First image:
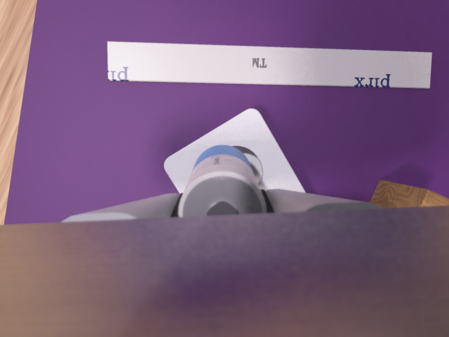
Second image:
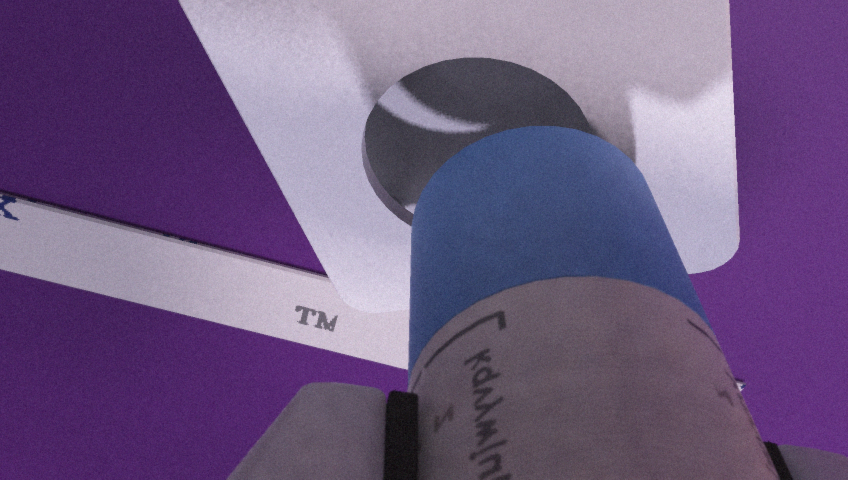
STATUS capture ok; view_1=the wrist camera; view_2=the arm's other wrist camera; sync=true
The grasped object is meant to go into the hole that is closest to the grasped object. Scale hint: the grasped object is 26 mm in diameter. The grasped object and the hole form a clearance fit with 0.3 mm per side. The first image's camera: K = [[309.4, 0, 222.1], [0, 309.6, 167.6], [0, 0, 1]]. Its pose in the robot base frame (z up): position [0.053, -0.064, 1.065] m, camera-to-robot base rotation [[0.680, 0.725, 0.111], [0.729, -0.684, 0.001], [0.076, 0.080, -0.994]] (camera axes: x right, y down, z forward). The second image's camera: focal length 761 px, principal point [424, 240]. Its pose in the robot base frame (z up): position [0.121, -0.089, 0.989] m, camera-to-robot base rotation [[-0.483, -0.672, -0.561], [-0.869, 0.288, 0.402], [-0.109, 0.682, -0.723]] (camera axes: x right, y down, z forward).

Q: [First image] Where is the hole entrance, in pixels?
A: [235, 173]
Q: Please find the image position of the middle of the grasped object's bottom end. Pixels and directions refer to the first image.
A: [222, 173]
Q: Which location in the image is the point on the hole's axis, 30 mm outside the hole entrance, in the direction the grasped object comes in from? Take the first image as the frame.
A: [245, 181]
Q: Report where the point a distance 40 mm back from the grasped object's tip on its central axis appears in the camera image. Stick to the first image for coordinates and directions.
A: [222, 203]
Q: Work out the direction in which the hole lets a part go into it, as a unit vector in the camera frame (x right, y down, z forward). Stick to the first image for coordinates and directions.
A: [-0.08, -0.08, 0.99]
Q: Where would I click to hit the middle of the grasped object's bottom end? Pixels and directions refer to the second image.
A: [531, 231]
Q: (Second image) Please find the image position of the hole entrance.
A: [476, 161]
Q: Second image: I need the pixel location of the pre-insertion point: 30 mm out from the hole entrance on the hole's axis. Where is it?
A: [455, 373]
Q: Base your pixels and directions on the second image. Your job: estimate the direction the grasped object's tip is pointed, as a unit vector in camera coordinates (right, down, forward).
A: [0.00, -0.59, 0.81]
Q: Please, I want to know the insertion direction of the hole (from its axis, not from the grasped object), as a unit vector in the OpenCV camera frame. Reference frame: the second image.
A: [0.11, -0.68, 0.72]
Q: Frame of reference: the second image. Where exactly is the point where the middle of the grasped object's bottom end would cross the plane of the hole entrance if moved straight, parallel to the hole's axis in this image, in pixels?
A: [532, 183]
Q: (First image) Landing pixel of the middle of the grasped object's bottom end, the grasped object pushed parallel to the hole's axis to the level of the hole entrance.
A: [221, 171]
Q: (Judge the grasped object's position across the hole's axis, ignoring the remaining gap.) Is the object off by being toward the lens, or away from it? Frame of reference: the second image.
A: Away from the lens, 2.8 mm.
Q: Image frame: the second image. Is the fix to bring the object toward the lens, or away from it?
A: Toward the lens, 2.8 mm.
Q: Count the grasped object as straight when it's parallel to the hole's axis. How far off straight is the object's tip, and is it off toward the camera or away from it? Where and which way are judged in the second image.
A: 7°, away from the camera
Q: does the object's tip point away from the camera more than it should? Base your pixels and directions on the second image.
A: yes
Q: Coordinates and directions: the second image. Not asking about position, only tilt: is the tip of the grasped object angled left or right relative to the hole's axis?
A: Left
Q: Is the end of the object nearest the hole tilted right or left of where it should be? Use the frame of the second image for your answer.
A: left
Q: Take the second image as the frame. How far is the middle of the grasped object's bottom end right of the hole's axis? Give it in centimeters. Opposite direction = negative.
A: 0.65
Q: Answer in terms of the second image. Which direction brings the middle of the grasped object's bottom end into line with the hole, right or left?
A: Left
